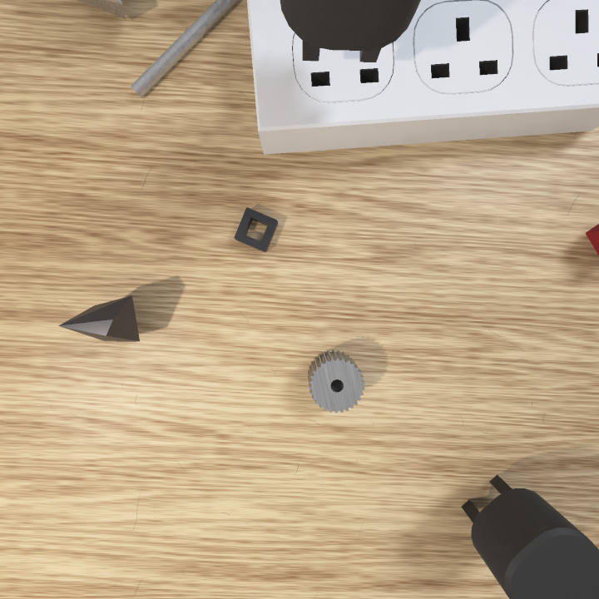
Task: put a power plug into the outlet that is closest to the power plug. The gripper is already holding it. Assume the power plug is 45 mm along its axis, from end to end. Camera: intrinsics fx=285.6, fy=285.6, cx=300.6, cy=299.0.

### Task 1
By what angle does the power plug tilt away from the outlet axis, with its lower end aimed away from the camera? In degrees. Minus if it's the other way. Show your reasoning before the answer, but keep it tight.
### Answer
If it were straight, the power plug would be seen about 40° from end-on
It's seen about 40° from end-on
Its tail end leans 40 - 40 = 0°
=> 0
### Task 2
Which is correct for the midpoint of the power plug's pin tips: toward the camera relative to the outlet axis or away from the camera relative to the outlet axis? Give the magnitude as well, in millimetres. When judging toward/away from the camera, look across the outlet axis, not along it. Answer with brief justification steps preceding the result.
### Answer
Lower end at (339,30), outlet at (343,55)
Gap along the axis ≈ 18.8 mm
Pushed straight in, it lands at (333,67)
Its miss has a component of 14.6 px toward the camera
Scale that way ≈ 2.35 px/mm
Offset = 14.6 / 2.35 = 6.2 mm
=> 6.2 mm toward
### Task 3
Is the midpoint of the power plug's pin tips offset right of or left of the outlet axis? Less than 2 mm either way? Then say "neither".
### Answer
Left
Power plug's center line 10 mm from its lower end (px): (344,5)
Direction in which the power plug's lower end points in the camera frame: [-0.02, -0.06, 1.00]
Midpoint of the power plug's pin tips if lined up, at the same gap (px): (351,15)
